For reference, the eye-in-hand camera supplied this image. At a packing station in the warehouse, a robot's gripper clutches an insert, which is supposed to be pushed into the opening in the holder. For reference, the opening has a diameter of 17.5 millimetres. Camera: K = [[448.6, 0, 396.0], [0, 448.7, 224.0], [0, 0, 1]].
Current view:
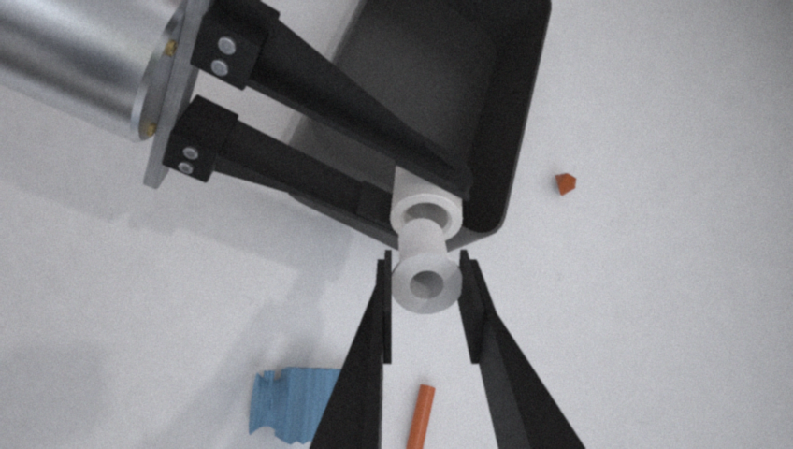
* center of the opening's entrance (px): (426, 221)
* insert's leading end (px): (421, 238)
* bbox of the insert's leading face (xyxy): [398, 218, 443, 258]
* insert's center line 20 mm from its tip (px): (424, 266)
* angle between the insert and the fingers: 0 degrees
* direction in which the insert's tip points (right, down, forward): [-0.01, -0.44, 0.90]
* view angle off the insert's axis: 28 degrees

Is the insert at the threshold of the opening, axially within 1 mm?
no
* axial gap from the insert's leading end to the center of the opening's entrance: 8.5 mm
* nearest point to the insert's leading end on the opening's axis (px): (425, 237)
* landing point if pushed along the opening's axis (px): (421, 222)
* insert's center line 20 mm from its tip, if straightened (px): (419, 280)

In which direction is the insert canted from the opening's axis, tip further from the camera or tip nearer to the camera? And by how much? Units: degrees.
20 degrees further

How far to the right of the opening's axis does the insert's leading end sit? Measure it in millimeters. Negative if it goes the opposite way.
-1.7

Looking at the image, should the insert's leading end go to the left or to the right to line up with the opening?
right

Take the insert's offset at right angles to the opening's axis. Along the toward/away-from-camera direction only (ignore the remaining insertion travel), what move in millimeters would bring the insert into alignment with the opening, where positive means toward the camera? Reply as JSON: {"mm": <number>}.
{"mm": 1.0}

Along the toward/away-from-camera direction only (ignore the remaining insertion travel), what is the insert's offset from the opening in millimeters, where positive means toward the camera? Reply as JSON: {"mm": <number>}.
{"mm": -1.0}

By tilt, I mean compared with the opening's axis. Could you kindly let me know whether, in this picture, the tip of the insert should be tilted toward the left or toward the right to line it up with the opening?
The tip should be tilted toward the right.

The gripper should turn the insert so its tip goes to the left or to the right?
So the tip goes to the right.
